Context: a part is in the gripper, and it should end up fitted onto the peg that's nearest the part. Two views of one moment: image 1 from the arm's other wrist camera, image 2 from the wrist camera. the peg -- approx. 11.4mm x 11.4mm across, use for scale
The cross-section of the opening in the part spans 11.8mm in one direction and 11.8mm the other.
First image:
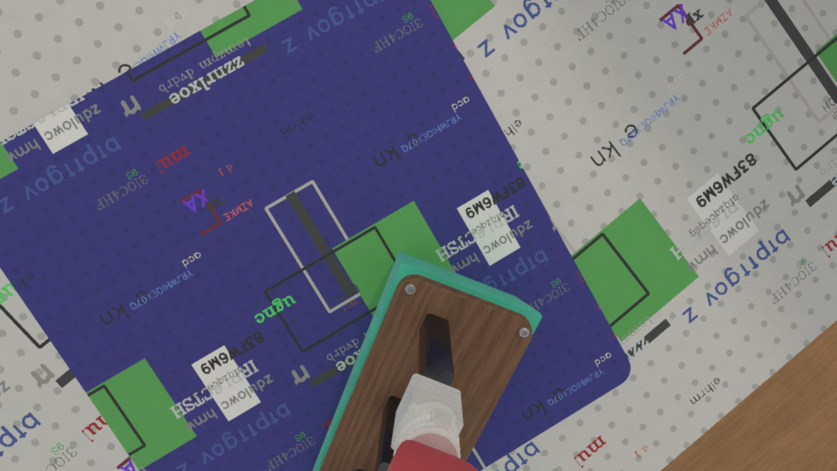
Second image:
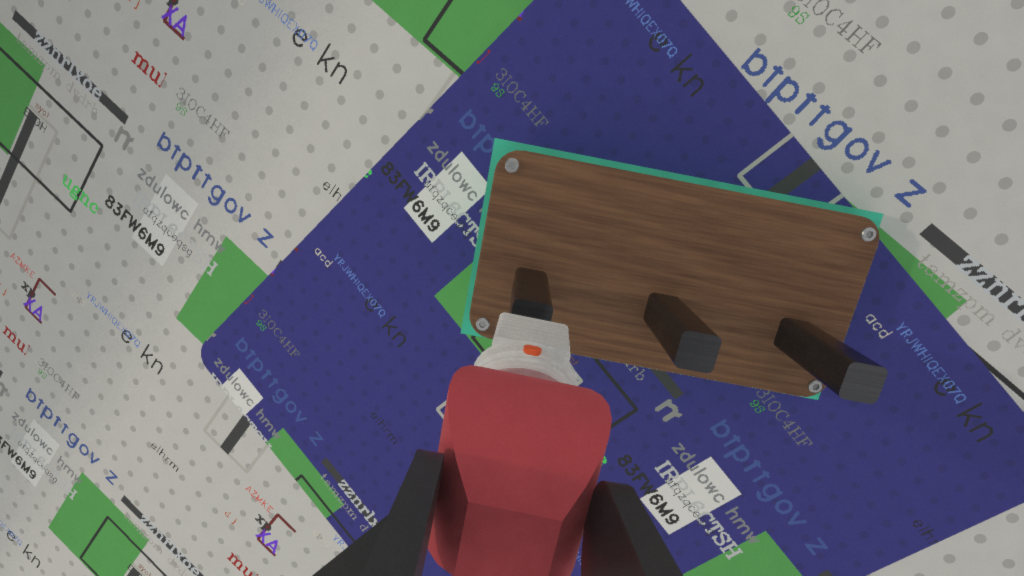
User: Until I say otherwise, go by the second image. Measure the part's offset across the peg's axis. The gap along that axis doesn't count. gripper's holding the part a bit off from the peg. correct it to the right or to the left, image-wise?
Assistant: to the right
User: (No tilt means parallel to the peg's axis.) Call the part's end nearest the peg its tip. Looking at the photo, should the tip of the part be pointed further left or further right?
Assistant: It should be pointed further left.
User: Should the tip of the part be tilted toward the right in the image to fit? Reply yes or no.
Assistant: no
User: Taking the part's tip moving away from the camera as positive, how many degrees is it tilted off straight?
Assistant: -2°
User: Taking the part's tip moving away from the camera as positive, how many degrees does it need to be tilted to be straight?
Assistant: 2°
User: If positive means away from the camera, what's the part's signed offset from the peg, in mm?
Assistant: +3.3 mm
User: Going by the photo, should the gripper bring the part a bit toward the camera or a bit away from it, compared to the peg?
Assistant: A bit toward the camera, 3.3 mm.
